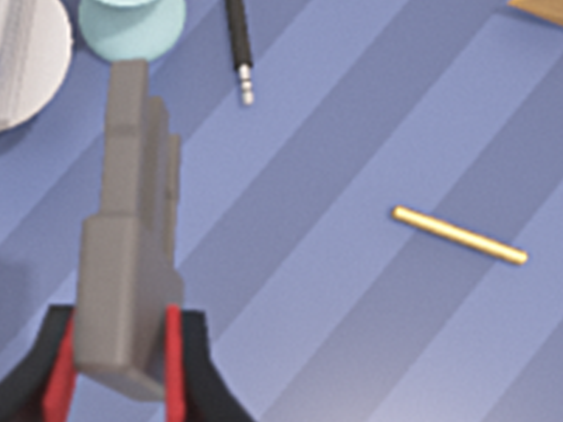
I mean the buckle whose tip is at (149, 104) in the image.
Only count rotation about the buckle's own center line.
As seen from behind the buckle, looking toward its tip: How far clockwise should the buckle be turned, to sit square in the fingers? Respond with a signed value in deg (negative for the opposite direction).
14
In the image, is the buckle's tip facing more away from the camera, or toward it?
away
